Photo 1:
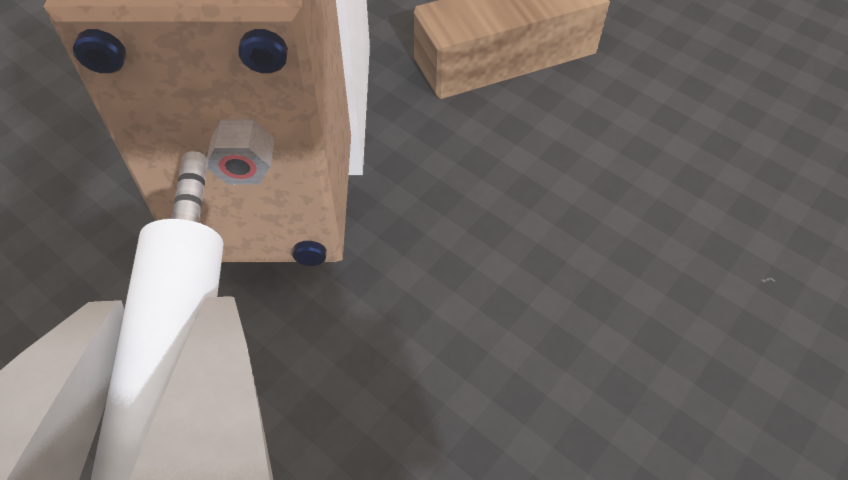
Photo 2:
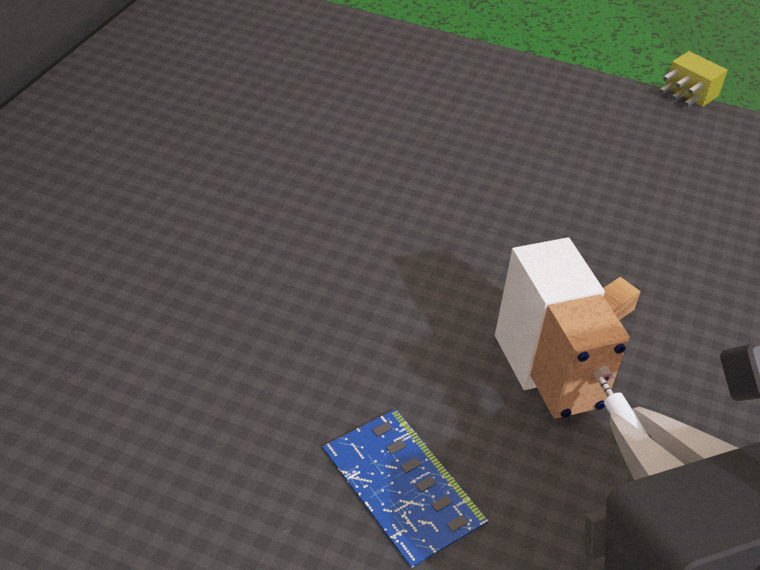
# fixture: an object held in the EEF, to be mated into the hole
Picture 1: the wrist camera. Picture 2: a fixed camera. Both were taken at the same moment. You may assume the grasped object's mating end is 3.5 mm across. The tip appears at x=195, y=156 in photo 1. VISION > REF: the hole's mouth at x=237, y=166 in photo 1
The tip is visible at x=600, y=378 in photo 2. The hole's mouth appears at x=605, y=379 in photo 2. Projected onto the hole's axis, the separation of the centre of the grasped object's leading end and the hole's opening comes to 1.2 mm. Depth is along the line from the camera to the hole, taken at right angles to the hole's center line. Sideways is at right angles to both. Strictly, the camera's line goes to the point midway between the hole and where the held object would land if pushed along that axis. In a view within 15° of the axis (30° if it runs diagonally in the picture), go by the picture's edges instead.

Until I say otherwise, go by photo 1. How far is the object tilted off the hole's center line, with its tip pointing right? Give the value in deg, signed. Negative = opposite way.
-3
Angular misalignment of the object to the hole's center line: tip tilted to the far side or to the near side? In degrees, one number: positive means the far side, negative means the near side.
-1
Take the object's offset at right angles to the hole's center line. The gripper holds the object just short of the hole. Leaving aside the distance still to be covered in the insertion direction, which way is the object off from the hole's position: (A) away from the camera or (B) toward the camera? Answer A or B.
B
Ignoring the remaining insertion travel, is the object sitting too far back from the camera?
No.
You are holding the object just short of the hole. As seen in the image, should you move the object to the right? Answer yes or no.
Yes
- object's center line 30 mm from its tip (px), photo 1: x=163, y=356
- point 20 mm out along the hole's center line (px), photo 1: x=215, y=285
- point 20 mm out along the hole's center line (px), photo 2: x=623, y=408
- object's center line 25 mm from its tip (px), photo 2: x=623, y=415
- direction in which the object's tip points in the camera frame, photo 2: [-0.34, -0.71, 0.62]
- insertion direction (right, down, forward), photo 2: [-0.30, -0.69, 0.66]
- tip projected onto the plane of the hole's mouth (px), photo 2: x=599, y=376
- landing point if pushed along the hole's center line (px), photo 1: x=197, y=149
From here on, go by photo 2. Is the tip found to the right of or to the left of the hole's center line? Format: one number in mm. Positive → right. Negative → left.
-2.3
